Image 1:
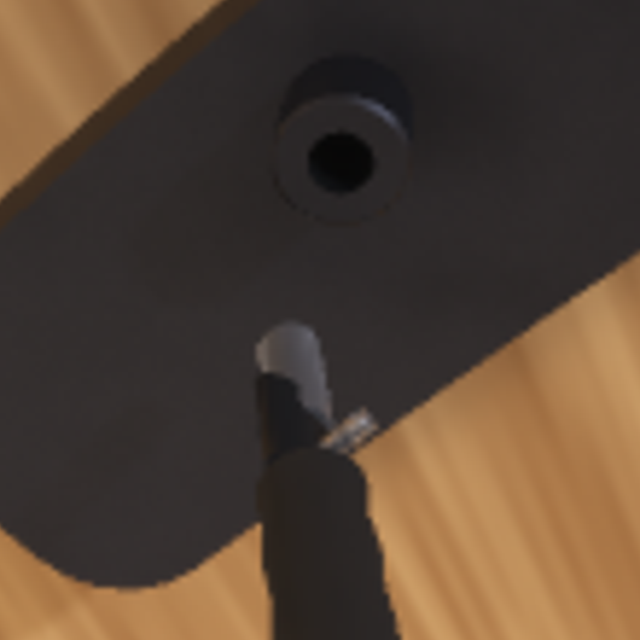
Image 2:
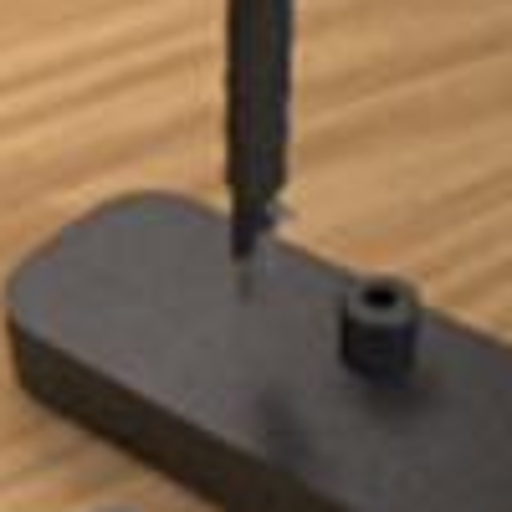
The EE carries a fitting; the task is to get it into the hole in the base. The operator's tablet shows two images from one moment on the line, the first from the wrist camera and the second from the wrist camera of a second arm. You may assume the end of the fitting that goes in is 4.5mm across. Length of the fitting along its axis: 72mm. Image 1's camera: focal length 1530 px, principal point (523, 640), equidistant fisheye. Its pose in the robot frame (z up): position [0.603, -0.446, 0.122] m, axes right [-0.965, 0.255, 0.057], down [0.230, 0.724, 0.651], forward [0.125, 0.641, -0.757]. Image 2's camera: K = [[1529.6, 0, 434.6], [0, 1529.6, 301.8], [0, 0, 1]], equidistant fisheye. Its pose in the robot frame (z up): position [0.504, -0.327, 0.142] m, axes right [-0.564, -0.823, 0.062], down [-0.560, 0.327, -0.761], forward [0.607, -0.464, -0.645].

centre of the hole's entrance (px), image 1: (340, 163)
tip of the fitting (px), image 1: (289, 348)
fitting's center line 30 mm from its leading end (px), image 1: (329, 601)
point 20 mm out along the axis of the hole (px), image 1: (325, 294)
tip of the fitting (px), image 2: (253, 290)
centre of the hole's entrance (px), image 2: (379, 297)
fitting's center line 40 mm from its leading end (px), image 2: (259, 30)
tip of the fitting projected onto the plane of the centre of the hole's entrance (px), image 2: (253, 293)
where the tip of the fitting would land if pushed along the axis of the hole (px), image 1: (289, 345)

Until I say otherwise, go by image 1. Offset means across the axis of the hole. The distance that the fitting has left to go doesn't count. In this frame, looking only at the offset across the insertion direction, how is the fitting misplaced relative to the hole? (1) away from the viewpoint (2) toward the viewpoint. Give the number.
1

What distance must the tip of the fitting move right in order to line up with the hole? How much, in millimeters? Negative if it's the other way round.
1.9

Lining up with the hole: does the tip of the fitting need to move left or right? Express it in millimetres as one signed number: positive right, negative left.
1.9

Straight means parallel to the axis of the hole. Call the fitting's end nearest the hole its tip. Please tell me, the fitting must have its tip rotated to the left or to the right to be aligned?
To the right.

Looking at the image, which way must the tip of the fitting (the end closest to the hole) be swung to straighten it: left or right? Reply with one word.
right
